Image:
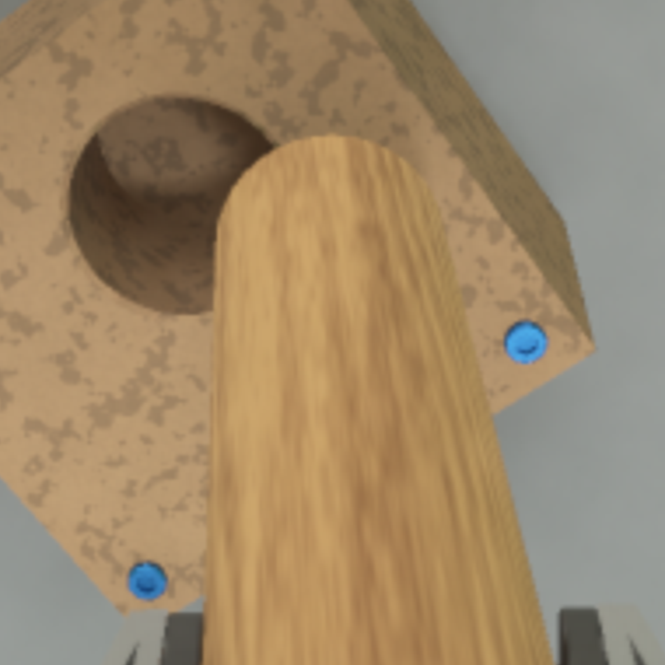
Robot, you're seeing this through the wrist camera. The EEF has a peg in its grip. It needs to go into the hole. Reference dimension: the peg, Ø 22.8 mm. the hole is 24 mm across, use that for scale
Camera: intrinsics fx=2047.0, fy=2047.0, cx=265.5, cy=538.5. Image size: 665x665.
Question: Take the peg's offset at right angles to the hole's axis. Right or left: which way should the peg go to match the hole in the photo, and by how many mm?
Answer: Left, 15.6 mm
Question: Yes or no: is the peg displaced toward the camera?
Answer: Yes
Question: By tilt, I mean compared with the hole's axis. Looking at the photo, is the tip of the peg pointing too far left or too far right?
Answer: It's pointing too far left.
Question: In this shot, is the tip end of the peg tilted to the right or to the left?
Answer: It's tilted to the left.
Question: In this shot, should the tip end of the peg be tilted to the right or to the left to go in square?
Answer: It should be tilted to the right.
